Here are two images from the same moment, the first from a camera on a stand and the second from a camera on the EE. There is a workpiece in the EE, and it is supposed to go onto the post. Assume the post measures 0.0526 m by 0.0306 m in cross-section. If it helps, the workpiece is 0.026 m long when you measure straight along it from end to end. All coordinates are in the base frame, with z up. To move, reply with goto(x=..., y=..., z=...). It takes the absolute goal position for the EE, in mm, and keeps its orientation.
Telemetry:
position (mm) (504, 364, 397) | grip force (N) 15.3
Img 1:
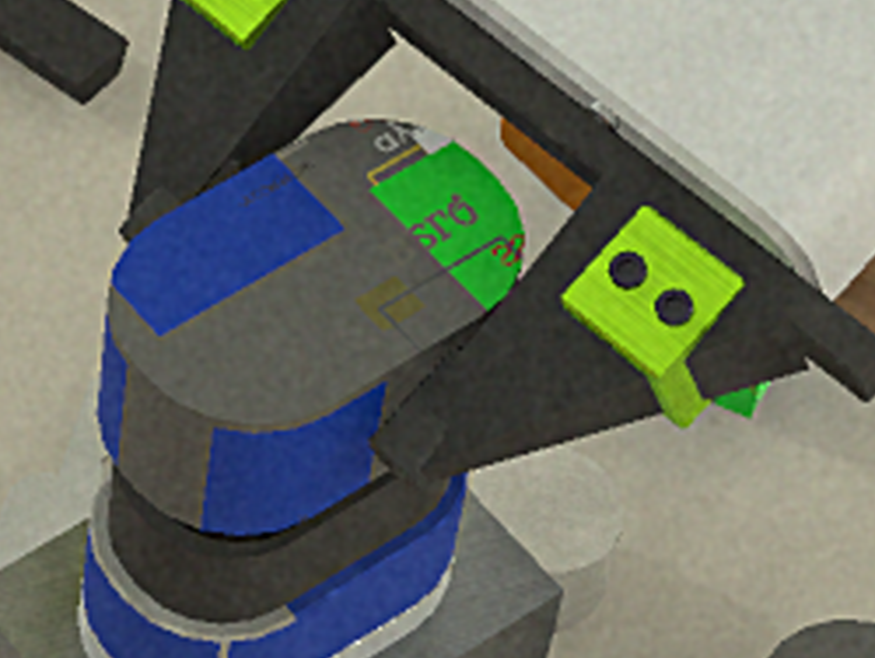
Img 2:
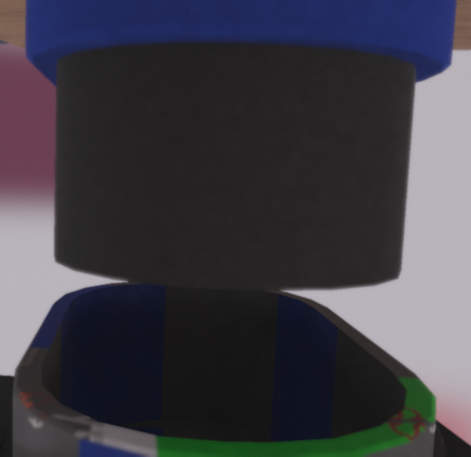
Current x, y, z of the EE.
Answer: (504, 364, 397)

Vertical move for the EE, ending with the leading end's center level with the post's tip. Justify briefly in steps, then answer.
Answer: Now at (504, 364, 397)
Move by (0, 0, -10)
x: 504 + 0 = 504
y: 364 + 0 = 364
z: 397 - 10 = 387
So: goto(x=504, y=364, z=387)
